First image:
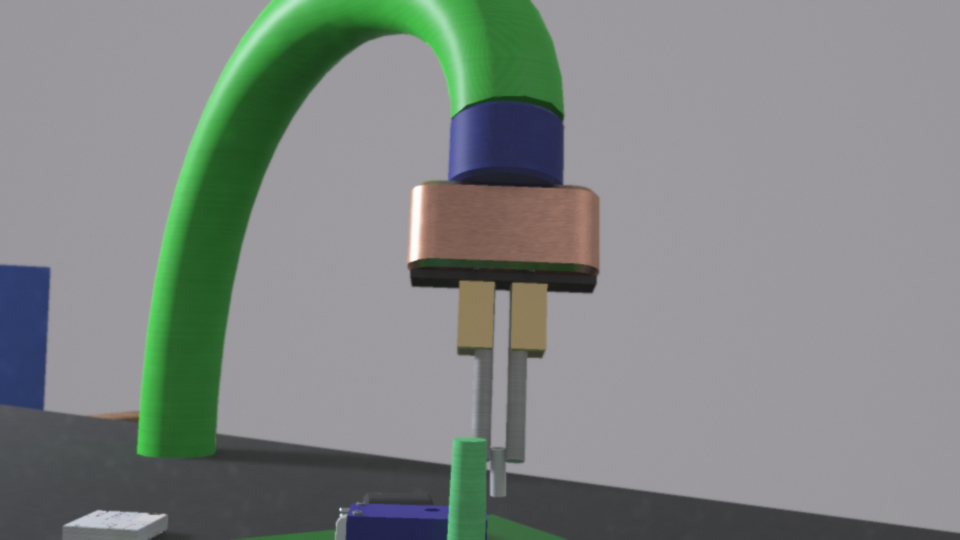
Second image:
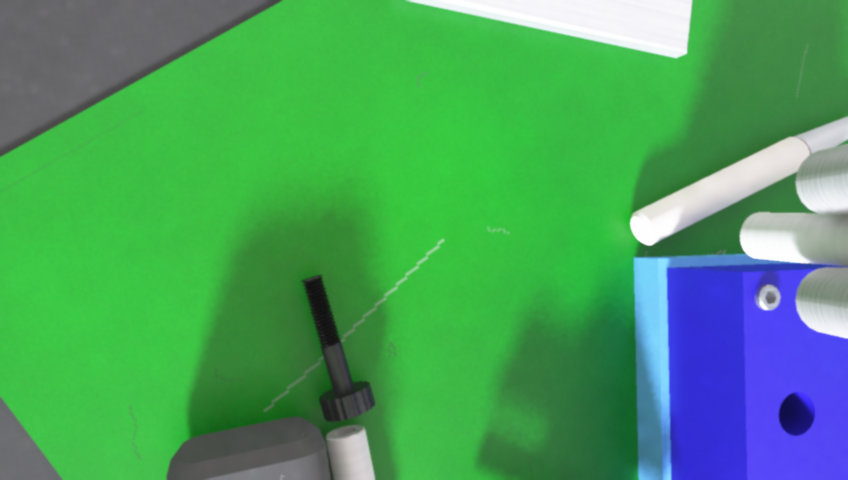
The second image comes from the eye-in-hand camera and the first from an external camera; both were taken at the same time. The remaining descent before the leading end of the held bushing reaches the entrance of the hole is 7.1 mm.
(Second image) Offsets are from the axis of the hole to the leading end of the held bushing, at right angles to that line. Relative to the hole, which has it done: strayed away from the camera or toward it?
toward
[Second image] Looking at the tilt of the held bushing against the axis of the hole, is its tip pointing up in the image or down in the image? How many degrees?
Up, 2.3°
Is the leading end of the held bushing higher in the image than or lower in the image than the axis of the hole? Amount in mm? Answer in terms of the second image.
Higher, 35.6 mm
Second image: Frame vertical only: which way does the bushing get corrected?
Toward the bottom
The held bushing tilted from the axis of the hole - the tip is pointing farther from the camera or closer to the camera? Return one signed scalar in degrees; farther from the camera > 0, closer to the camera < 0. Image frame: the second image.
-2.6
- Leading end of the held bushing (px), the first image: (498, 495)
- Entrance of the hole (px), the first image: (432, 510)
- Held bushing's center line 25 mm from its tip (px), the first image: (497, 453)
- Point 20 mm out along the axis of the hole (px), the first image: (433, 475)
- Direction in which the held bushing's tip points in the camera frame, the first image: [0.01, 1.00, 0.01]
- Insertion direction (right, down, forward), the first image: [-0.04, 1.00, -0.03]
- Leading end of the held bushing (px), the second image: (759, 235)
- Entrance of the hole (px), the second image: (797, 413)
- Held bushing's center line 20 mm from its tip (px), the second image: (843, 239)
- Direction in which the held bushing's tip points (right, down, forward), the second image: [-0.29, -0.05, 0.95]
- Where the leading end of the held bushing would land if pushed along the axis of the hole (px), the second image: (735, 235)
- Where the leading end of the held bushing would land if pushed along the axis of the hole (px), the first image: (497, 507)
